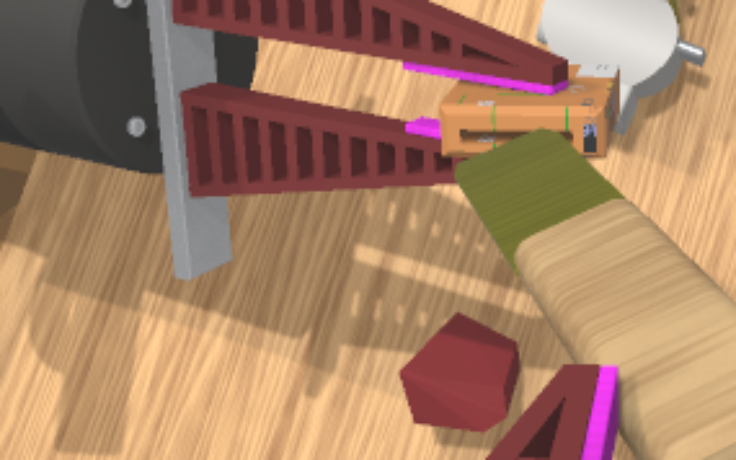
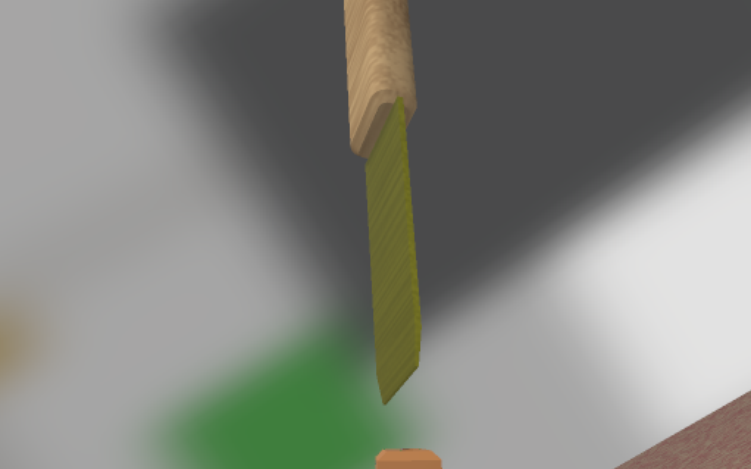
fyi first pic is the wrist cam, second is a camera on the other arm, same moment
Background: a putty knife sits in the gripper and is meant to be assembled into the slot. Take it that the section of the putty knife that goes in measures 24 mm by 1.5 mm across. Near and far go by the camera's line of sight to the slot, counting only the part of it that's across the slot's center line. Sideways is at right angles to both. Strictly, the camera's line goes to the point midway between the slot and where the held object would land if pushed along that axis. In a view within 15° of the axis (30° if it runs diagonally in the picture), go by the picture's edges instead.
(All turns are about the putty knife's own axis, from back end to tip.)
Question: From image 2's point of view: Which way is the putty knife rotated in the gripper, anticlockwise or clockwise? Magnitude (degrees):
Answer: Clockwise, 19°
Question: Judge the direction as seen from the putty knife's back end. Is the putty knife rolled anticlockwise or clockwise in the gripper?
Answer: Anticlockwise
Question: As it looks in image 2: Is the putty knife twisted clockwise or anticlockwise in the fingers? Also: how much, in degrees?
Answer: Clockwise, 19°
